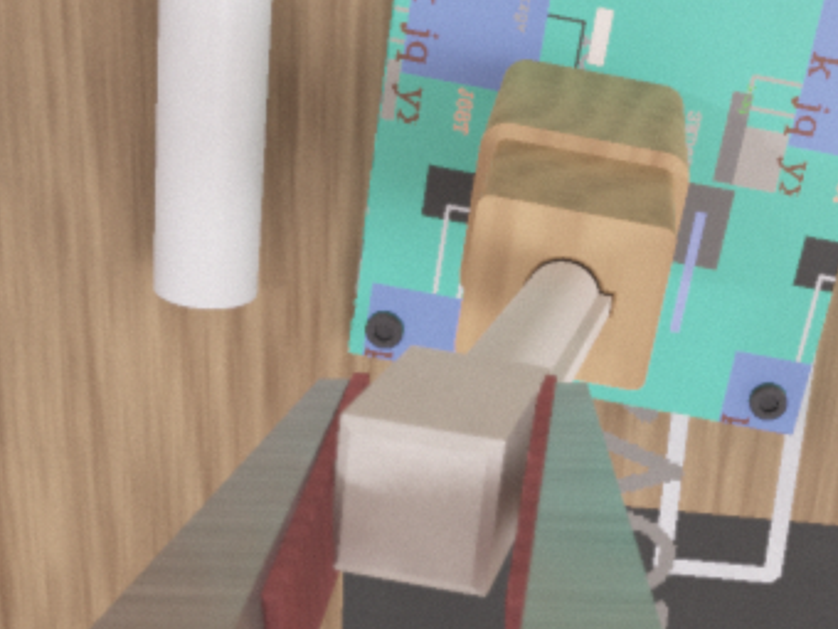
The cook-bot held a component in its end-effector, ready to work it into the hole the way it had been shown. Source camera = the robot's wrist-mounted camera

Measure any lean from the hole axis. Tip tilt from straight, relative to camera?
8° away from the camera.

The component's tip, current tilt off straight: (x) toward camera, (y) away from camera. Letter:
y

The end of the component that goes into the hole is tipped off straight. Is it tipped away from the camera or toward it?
away

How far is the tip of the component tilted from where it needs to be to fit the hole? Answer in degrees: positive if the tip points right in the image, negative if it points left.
+6°

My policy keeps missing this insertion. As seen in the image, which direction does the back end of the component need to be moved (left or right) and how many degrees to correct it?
Right, 6 degrees

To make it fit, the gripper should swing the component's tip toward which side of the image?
Left

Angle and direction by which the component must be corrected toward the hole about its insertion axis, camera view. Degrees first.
4° clockwise

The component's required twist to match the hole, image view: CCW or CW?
CW

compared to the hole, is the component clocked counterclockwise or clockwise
counterclockwise
